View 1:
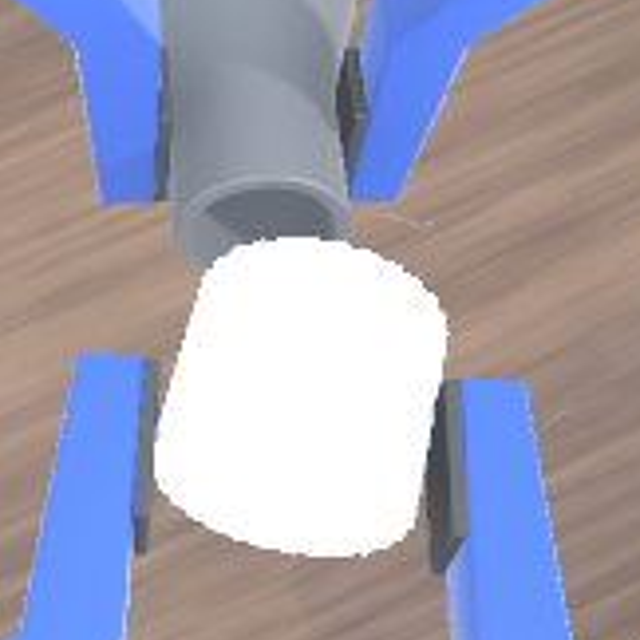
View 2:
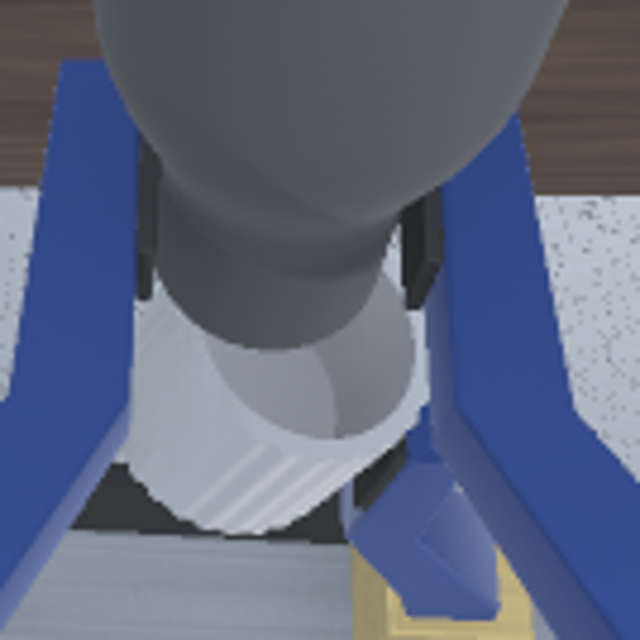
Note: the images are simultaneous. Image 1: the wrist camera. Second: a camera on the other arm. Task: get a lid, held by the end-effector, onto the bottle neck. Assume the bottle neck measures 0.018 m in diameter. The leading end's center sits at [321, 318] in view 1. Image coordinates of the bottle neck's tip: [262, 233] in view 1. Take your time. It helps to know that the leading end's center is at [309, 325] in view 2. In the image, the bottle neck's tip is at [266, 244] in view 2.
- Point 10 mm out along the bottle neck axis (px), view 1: [270, 318]
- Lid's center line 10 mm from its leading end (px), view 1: [300, 406]
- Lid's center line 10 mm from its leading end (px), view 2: [263, 371]
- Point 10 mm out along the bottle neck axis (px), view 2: [255, 297]
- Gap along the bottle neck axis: 11.3 mm
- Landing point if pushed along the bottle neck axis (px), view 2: [326, 267]
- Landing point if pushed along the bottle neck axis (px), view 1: [310, 222]
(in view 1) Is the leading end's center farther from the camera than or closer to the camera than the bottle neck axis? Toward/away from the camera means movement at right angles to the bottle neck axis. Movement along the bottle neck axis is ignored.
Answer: Closer
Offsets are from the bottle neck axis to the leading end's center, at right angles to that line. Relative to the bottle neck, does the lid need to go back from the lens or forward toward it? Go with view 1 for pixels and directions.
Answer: Back from the lens, 1.0 mm.
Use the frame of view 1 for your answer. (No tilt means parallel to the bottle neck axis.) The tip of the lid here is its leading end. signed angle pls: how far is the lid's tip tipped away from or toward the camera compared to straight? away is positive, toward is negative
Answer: +5°
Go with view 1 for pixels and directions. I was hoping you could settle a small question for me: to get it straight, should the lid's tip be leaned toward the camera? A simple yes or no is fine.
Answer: Yes
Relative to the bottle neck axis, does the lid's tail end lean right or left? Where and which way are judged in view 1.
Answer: Left
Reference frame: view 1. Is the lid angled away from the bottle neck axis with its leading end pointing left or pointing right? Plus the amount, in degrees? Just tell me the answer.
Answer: 17° right
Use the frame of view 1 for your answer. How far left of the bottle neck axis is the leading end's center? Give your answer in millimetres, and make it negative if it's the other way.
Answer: -4.9
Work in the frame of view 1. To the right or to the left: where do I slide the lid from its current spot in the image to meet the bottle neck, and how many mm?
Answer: To the left, 4.9 mm
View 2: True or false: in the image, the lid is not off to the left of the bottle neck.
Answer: True
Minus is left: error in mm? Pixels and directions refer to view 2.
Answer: 4.9 mm
